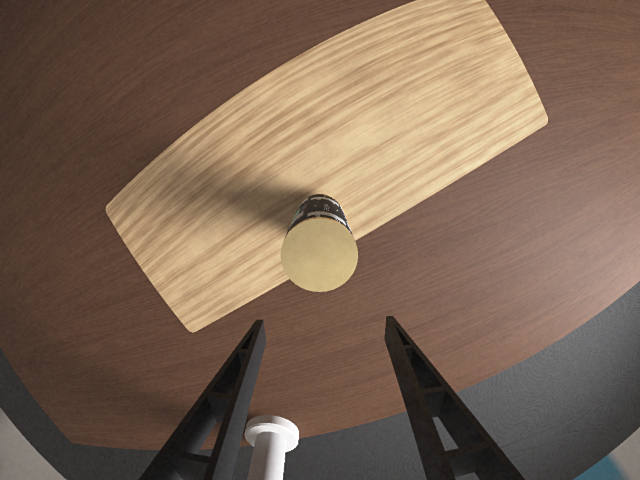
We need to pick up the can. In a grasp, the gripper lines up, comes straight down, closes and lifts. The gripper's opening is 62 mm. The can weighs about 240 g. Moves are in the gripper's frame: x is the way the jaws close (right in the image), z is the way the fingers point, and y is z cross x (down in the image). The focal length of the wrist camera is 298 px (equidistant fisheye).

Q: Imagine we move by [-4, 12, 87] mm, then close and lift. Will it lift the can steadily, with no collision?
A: No

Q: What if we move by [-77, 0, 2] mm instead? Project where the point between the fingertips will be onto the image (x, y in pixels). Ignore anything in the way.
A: [185, 325]

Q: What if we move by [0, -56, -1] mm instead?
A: [322, 221]

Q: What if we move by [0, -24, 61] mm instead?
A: [323, 250]

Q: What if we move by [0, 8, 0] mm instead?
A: [325, 342]
